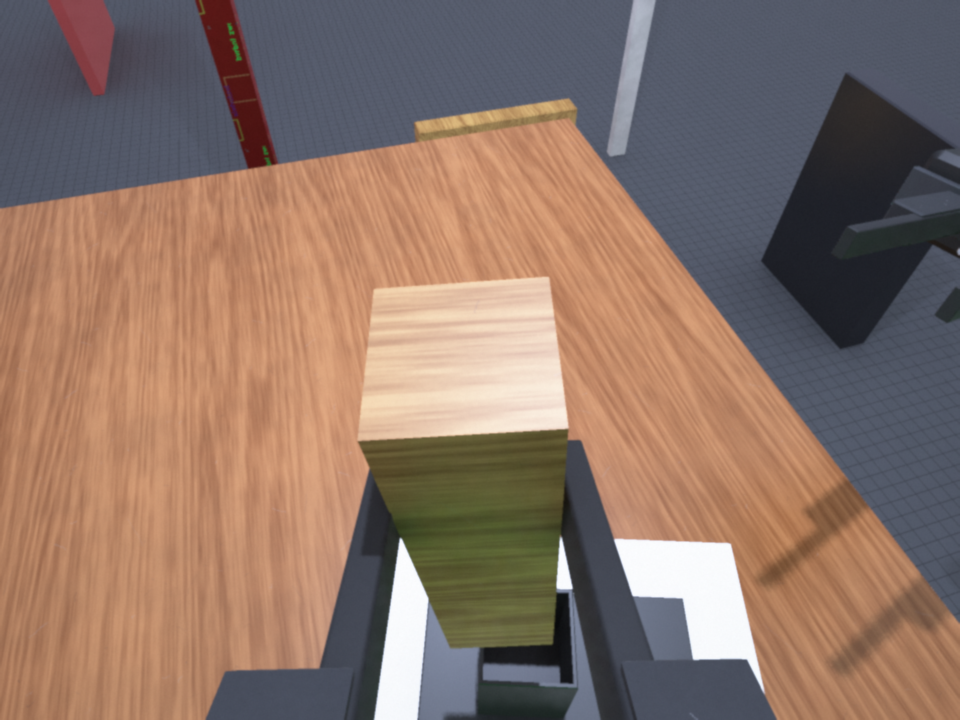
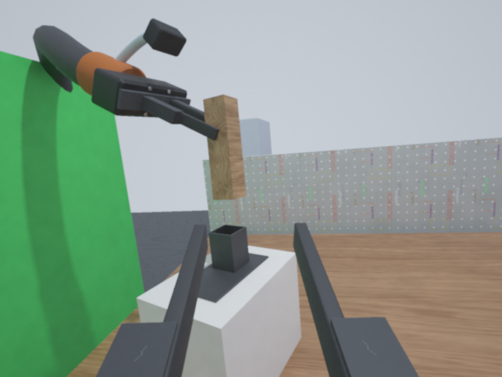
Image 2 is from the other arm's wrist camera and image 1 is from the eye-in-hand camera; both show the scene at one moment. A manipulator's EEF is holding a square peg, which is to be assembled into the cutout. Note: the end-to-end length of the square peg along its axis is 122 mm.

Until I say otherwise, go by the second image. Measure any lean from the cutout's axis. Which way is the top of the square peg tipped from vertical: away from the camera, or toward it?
away
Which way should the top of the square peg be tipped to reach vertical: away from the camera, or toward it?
toward
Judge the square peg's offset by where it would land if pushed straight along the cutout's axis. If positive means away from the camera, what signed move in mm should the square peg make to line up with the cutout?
-8.7 mm
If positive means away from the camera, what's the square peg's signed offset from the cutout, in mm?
+8.7 mm
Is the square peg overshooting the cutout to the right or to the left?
right
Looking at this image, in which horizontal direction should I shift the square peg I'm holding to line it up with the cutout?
To the left.
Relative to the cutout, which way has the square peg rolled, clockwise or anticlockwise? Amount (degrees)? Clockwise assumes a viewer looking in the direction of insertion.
anticlockwise, 4°
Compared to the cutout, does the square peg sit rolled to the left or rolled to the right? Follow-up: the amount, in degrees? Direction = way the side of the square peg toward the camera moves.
right, 4°
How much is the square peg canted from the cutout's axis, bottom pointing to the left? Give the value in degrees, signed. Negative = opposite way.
0
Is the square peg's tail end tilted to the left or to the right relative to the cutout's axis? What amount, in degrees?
0°
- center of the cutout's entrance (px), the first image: [527, 634]
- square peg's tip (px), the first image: [499, 594]
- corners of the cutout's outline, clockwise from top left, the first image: [485, 589], [568, 592], [573, 683], [482, 680]
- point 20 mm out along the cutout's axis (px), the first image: [531, 615]
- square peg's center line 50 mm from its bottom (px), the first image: [489, 530]
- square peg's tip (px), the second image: [230, 198]
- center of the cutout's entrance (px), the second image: [227, 229]
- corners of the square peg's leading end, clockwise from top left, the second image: [213, 200], [226, 196], [246, 196], [233, 199]
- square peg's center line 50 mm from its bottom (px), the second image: [226, 158]
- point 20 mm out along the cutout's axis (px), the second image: [226, 214]
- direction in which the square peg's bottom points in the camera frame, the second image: [0.09, 0.99, 0.08]
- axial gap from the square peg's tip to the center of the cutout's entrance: 37.6 mm
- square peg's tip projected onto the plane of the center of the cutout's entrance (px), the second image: [232, 226]
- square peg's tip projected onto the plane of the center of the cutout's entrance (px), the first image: [496, 632]
